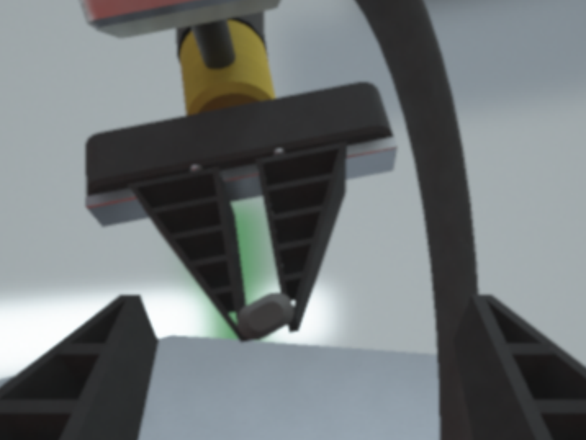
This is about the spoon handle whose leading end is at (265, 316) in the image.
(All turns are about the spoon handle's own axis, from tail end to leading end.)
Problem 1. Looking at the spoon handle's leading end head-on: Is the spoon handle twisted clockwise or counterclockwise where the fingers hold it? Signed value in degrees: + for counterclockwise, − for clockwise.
18
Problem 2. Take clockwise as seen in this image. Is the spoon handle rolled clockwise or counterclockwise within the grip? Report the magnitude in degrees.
Counterclockwise, 18°
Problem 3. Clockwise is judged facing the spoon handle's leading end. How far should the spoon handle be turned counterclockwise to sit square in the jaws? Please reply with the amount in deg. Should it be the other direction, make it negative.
-18
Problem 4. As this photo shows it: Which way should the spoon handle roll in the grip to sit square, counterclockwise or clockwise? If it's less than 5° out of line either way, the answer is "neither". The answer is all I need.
Clockwise
